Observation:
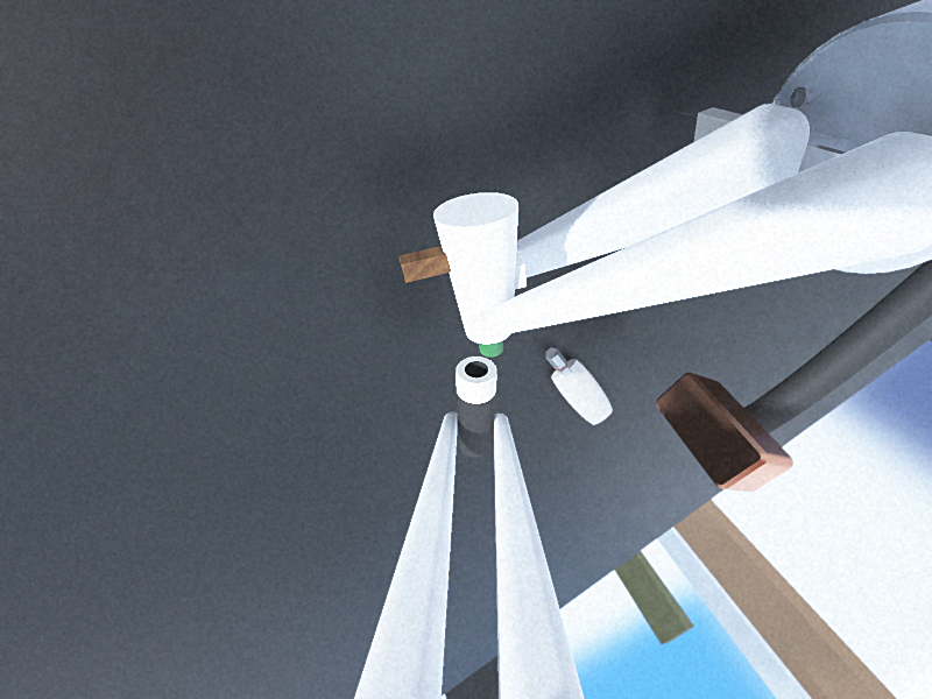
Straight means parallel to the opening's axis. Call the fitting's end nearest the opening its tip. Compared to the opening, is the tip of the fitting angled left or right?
Right.

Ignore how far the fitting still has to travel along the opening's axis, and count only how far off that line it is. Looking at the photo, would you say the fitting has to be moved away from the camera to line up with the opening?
Yes

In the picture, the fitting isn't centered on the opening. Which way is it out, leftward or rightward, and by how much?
Rightward, 4 mm

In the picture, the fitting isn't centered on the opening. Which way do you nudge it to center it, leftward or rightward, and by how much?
Leftward, 4 mm

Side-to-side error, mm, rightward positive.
4 mm
